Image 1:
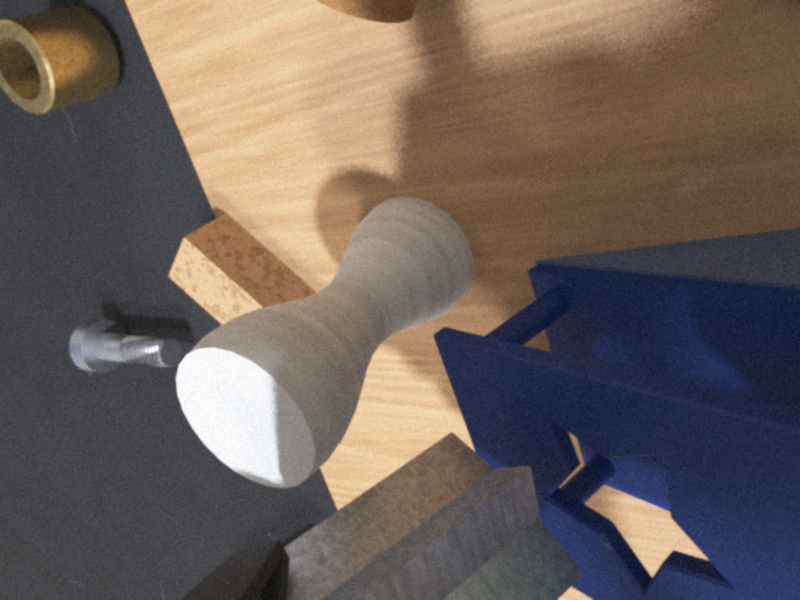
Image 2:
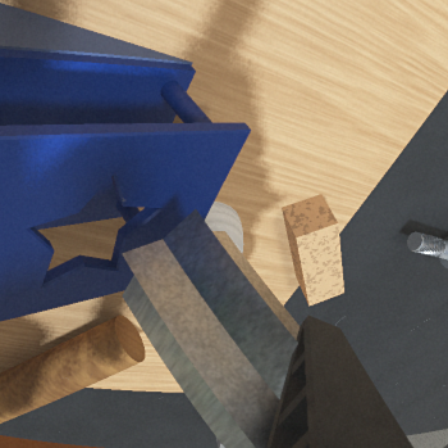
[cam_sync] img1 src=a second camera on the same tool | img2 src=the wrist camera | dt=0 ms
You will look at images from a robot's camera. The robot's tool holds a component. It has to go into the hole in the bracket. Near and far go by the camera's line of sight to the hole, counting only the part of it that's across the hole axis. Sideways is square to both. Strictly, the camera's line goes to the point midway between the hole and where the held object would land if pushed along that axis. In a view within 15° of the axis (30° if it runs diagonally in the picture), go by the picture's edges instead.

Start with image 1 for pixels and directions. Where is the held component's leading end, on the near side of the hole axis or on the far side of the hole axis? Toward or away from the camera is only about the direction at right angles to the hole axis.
Far side
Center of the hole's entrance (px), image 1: (618, 510)
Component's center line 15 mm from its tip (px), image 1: (431, 572)
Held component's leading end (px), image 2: (170, 255)
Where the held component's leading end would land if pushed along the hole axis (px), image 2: (149, 226)
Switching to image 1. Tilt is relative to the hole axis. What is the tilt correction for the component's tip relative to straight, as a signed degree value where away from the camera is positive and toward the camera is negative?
-2.6°
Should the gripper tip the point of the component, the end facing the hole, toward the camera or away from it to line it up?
Toward the camera
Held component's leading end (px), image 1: (506, 511)
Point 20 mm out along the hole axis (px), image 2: (144, 316)
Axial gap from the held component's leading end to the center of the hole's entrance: 8.5 mm
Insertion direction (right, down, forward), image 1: [0.75, -0.47, 0.46]
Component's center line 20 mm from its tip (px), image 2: (224, 333)
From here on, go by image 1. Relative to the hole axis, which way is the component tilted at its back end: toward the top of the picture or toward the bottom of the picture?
Up
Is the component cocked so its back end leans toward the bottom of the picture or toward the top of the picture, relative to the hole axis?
Up
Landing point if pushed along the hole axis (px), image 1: (544, 477)
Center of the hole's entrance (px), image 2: (94, 236)
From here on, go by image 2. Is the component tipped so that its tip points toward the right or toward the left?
Its tip points toward the right.
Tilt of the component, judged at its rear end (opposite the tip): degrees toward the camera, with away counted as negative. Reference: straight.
-2.7°
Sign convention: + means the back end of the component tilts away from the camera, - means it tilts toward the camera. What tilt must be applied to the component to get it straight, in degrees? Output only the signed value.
-2.7
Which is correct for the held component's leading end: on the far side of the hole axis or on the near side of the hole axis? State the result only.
Far side
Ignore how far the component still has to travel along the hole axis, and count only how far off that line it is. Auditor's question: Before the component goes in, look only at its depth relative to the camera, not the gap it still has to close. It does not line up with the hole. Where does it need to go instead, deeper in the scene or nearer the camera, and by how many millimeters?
Nearer the camera, 8.3 mm
